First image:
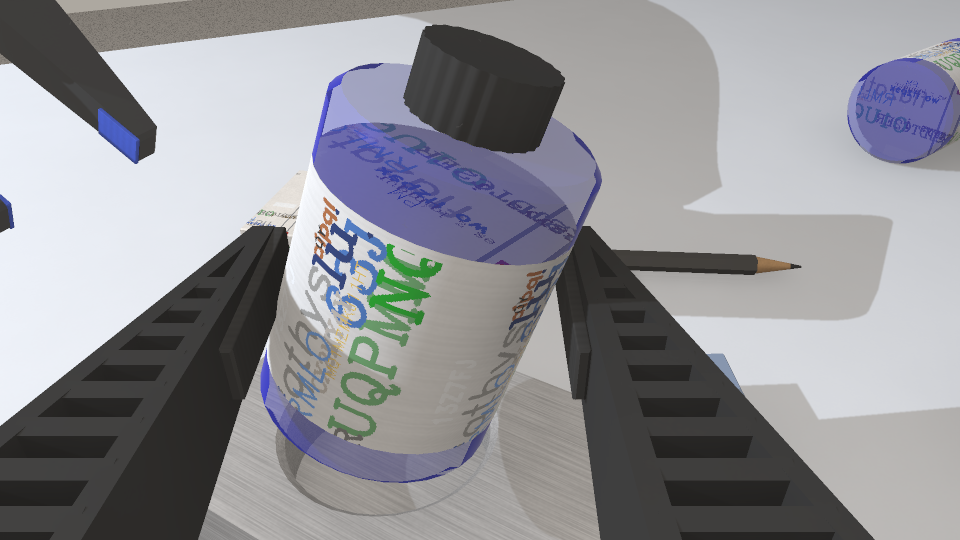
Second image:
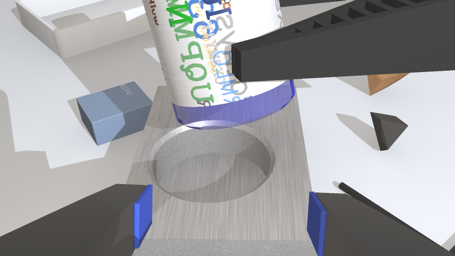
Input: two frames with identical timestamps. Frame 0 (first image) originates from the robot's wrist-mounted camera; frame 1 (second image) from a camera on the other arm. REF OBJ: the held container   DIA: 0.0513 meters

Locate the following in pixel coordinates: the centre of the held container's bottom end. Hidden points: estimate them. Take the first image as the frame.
(376, 397)

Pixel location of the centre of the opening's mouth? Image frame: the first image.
(388, 423)

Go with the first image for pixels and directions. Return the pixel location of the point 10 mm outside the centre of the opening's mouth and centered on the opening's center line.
(385, 395)

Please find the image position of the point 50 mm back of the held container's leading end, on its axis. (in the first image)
(441, 207)

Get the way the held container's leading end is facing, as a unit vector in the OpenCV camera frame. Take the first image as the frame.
[-0.32, 0.81, 0.49]

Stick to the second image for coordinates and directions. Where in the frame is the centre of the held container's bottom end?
(236, 106)

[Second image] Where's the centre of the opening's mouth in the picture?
(211, 156)

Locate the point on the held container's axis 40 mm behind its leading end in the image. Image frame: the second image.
(213, 12)

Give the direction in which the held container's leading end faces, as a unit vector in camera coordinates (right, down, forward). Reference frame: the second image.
[0.22, 0.91, 0.35]

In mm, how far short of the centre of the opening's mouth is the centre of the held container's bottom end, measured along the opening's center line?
21.9 mm

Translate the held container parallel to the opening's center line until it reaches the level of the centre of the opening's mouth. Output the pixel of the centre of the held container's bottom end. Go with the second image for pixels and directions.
(236, 147)

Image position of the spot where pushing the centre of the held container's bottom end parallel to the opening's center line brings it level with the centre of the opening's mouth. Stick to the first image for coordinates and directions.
(383, 463)

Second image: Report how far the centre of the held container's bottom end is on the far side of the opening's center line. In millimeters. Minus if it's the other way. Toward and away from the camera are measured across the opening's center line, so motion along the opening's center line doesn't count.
5.9

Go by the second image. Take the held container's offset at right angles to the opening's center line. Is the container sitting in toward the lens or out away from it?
out

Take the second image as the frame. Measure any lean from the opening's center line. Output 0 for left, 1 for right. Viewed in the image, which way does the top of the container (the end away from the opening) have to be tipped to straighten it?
1

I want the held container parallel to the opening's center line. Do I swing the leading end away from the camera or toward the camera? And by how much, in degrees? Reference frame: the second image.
away, 15.7°

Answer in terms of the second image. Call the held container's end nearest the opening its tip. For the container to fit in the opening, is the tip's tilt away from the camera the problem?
No
